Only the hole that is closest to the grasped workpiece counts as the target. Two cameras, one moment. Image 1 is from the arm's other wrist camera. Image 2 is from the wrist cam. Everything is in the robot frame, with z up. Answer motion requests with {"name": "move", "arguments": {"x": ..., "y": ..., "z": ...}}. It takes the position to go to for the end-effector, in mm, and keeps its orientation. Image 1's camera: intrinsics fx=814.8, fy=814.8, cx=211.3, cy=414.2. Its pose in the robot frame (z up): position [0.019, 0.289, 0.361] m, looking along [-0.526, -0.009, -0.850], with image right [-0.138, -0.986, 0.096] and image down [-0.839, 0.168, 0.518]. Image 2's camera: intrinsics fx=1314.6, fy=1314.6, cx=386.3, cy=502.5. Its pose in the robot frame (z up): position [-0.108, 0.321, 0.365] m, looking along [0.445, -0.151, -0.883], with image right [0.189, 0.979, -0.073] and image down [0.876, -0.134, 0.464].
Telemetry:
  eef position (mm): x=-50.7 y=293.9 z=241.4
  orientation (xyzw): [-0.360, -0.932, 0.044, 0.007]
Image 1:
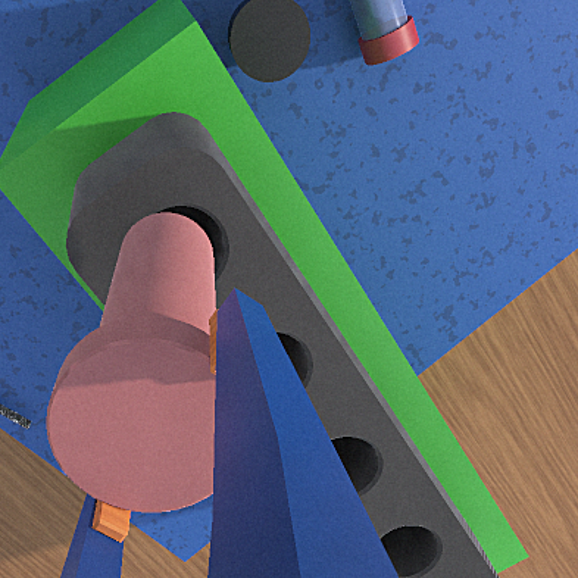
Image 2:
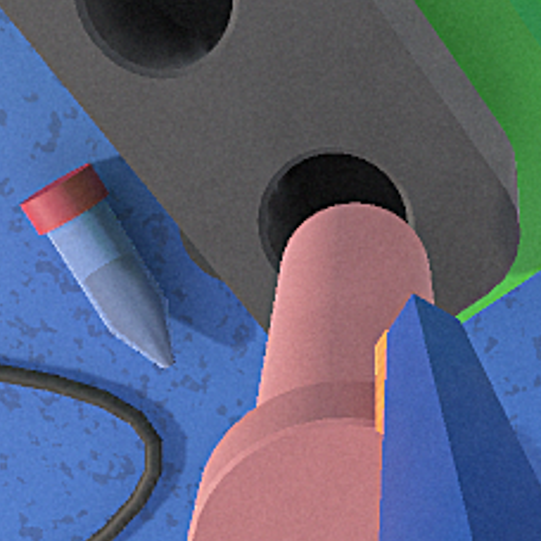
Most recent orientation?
[-0.360, -0.932, 0.044, 0.007]

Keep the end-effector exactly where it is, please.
{"name": "move", "arguments": {"x": -50.7, "y": 293.9, "z": 241.4}}
